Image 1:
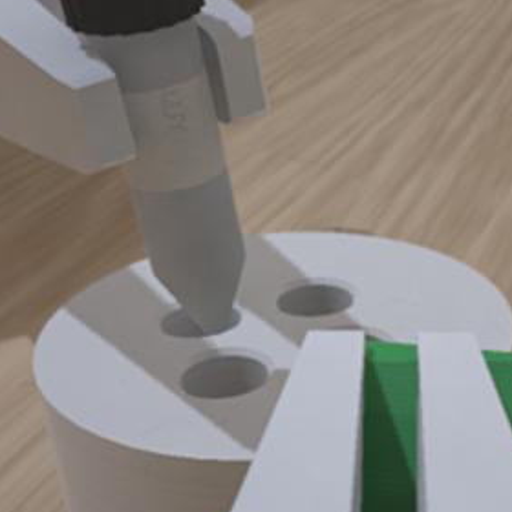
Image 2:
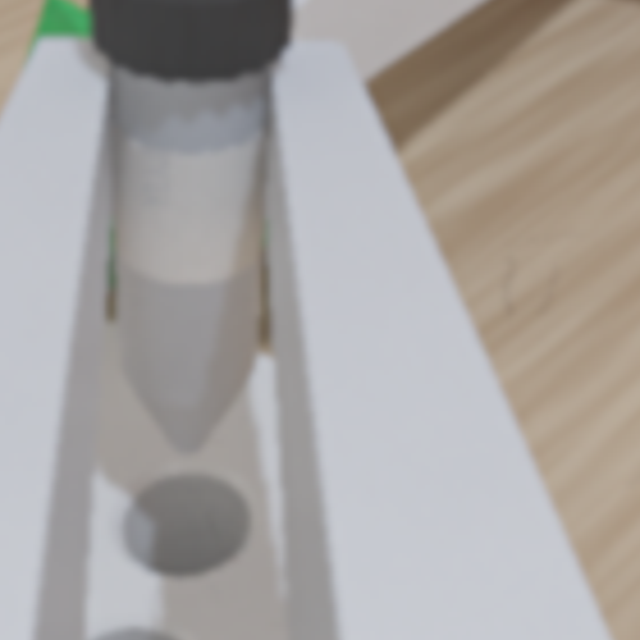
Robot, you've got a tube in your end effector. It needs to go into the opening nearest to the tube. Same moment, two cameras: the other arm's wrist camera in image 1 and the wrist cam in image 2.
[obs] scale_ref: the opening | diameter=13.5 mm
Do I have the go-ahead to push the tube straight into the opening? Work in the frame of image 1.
Not yet. Swing the tube's back end 5° right and 6° to the far side, pivoting on its tip. Move the tube 3 mm to the far side. Then slide it straight in.
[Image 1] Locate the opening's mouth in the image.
[223, 371]
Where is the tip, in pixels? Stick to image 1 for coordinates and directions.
[216, 328]
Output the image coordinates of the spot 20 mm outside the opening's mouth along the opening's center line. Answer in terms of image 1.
[208, 251]
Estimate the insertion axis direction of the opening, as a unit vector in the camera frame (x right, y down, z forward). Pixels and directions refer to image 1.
[0.00, 0.86, 0.50]
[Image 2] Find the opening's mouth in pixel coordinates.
[184, 517]
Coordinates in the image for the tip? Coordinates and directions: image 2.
[187, 443]
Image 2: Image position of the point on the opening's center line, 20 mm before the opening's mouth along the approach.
[156, 389]
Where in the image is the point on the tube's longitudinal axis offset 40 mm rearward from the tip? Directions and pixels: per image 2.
[190, 98]
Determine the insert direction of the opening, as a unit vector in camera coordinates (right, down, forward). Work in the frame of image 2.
[0.09, 0.82, 0.57]
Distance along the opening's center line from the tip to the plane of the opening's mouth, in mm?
9 mm
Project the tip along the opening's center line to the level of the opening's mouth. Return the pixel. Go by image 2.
[198, 497]
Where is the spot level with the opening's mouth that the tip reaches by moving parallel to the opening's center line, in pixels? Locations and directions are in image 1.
[223, 381]
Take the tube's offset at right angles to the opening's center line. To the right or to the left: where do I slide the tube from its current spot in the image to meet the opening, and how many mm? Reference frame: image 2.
To the left, 2 mm
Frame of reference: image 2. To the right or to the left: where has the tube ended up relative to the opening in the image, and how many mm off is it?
To the right, 2 mm
